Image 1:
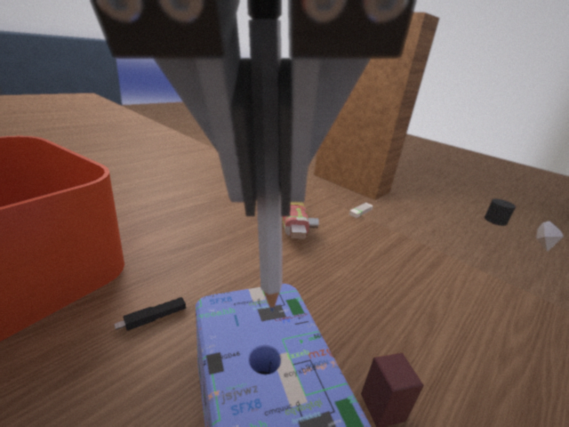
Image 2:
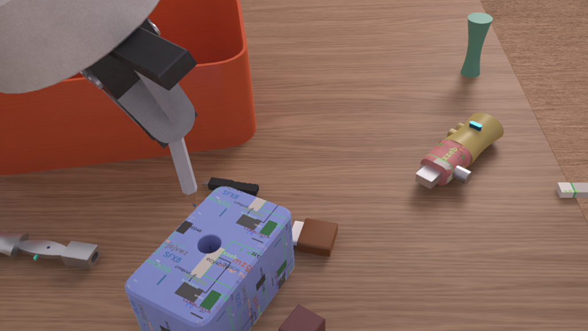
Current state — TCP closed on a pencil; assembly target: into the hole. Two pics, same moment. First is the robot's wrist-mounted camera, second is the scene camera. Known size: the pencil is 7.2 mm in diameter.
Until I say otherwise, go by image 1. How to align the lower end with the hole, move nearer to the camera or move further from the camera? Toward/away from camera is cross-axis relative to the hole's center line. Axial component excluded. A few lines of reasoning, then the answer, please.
Image 1: lower end at (272, 311), hole at (265, 359)
Image 2: lower end at (195, 207), hole at (209, 243)
Let g be the gap along the axis, d the offset away from image 1's camera, and s the offset to the right in image 1
s ≈ 0.5 mm
In image 1 it looks 15.0 mm out along the axis: 0.6 g + 0.8 d = 15.0
In image 2 it looks -2.7 mm across the axis (right is positive): 0.93 d + 0.38 s = -2.7
Solving: g = 29.1 mm, d = -3.1 mm
Answer: Further

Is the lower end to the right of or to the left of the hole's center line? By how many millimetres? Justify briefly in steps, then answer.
Lower end at (272, 311), hole at (265, 359)
Gap along the axis ≈ 29.0 mm
Pushed straight in, it lands at (265, 366)
Its miss has a component of 1.3 px to the right
Scale that way ≈ 2.59 px/mm
Offset = 1.3 / 2.59 = 0.5 mm
Answer: 0.5 mm right

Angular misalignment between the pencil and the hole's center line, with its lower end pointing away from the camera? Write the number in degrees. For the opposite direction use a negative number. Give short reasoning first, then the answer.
Lower end at (272, 311)
50 mm back along its center line: (268, 172)
If it were straight, that would be at (288, 172)
The difference has a component of 0.5 px nearer to the camera
At about 1.36 px/mm, that's 0.5 / 1.36 = 0.4 mm
Its upper end leans asin(0.4 / 50) = 0° that way
Answer: 0

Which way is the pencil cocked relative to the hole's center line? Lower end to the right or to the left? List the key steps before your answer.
Lower end at (272, 311)
50 mm back along its center line: (268, 172)
If it were straight, that would be at (288, 172)
The difference has a component of 19.5 px to the left
At about 3.78 px/mm, that's 19.5 / 3.78 = 5.2 mm
Its upper end leans asin(5.2 / 50) = 6° that way, so its lower end points to the right
Answer: Right
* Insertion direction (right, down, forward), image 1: [-0.10, 0.88, 0.47]
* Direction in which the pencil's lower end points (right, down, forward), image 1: [0.00, 0.88, 0.47]
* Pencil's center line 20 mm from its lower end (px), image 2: (185, 173)
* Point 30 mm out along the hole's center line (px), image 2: (199, 202)
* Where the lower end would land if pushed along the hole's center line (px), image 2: (204, 247)
